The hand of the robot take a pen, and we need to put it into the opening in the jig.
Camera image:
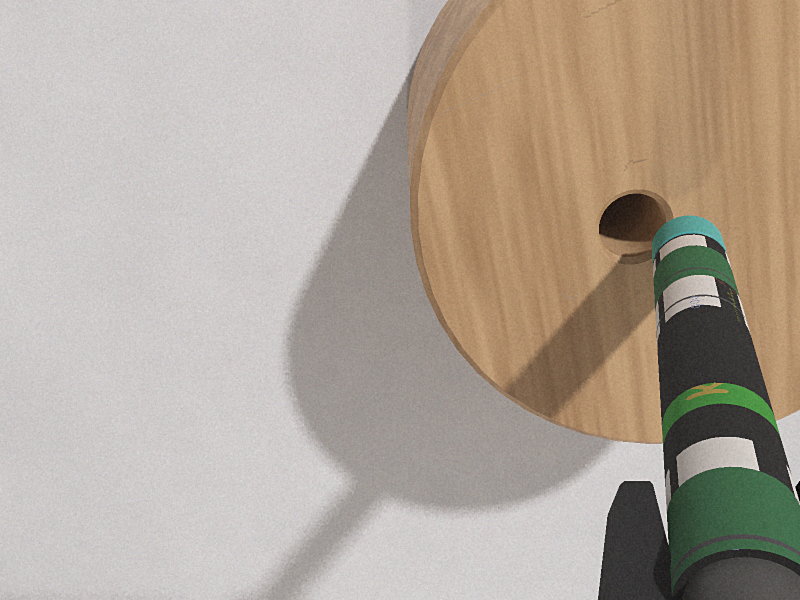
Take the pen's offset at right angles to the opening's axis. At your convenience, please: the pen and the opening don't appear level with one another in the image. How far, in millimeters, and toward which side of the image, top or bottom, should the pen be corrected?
Toward the top, 0.9 mm
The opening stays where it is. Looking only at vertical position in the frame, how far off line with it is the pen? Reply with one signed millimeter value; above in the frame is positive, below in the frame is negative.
-0.9 mm
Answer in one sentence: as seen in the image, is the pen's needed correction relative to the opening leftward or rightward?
Its needed correction is leftward.
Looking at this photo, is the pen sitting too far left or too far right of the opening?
It's sitting too far right.
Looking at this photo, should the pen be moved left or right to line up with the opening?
It should be moved left.
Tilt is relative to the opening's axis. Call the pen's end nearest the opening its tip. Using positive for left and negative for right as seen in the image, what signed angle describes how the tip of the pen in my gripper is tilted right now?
-15°
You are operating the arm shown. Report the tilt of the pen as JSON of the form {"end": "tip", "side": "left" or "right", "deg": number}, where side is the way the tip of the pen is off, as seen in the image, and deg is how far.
{"end": "tip", "side": "right", "deg": 15}
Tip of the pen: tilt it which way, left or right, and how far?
15° to the left
